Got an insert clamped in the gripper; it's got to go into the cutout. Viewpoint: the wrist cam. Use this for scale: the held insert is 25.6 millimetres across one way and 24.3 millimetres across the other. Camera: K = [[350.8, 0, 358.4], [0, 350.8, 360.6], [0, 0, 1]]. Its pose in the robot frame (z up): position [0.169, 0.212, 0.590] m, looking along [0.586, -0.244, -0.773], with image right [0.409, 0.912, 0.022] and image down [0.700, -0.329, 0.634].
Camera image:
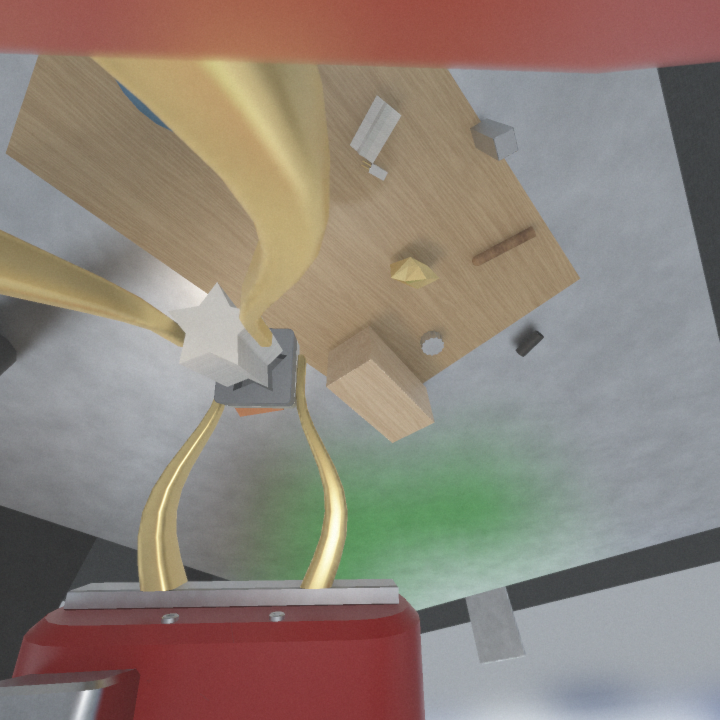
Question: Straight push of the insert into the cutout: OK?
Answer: Yes. It's lined up and straight, so guide it straight in.
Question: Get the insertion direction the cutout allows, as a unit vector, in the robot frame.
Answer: [0.70, -0.36, -0.62]
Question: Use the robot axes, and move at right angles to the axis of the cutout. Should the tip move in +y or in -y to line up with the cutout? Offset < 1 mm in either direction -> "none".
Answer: none
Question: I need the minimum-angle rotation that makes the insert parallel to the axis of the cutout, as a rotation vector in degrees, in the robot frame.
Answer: [0, 1, 0]
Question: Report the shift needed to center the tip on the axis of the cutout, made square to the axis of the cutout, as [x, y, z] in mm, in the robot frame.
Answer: [-0.1, -0.2, 0.0]
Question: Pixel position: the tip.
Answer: (249, 360)
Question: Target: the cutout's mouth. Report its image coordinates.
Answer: (254, 364)
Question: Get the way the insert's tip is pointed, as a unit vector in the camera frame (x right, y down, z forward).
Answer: [-0.05, 0.22, 0.97]
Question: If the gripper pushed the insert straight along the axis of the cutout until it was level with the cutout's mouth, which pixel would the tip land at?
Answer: (255, 364)
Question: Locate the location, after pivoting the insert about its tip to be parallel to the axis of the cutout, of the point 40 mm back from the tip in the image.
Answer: (215, 330)
